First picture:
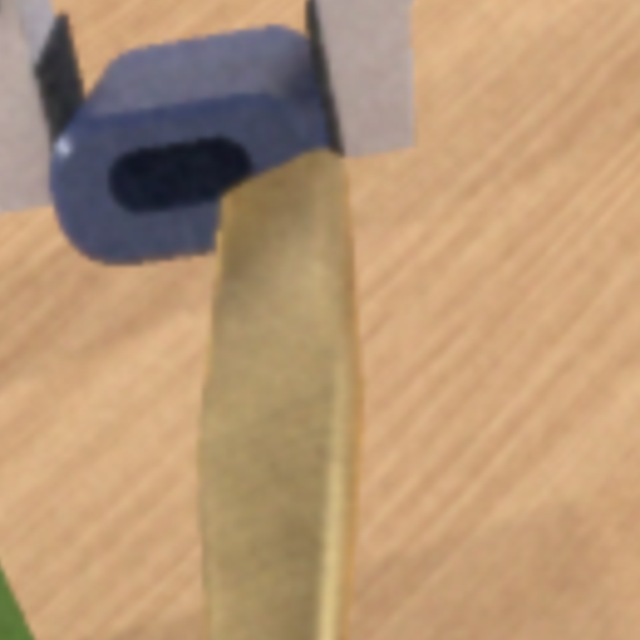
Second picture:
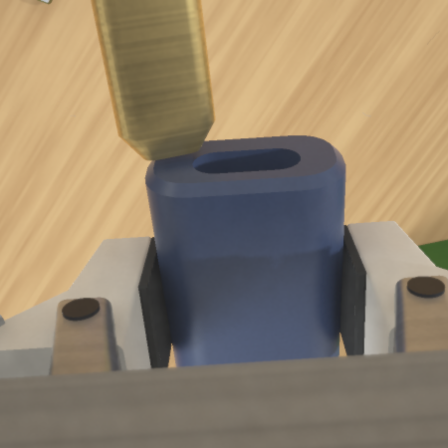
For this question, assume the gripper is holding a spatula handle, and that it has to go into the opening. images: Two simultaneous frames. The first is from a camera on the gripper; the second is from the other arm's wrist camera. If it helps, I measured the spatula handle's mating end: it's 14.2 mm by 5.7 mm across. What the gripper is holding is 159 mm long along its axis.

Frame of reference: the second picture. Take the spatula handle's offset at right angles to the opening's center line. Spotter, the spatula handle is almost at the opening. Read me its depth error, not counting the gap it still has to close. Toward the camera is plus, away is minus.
-2.8 mm

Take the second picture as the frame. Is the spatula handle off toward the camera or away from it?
away

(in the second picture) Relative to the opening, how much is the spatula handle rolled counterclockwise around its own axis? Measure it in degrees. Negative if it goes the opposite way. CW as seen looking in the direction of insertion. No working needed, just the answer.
17

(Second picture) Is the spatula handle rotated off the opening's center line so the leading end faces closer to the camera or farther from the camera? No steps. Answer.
closer

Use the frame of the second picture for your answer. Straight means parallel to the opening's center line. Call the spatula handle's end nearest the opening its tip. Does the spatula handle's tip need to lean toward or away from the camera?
It needs to lean away from the camera.

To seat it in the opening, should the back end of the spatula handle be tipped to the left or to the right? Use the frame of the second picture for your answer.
right

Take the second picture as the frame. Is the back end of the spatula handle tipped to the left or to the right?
left
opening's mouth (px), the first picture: [179, 175]
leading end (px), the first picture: [284, 181]
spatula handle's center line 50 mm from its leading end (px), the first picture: [281, 382]
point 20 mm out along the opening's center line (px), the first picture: [159, 230]
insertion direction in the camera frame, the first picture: [0.05, -0.18, 0.98]
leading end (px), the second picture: [171, 153]
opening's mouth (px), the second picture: [246, 160]
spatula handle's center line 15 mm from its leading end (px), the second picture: [154, 47]
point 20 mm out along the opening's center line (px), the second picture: [237, 15]
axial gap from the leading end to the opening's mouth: 1.0 mm
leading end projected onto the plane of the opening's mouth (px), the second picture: [172, 159]
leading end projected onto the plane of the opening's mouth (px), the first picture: [284, 178]

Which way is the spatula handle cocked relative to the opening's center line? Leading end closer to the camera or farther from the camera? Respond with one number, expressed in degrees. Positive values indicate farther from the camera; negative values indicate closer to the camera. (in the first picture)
-3

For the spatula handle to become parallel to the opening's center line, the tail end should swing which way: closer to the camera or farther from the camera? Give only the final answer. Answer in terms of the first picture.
closer
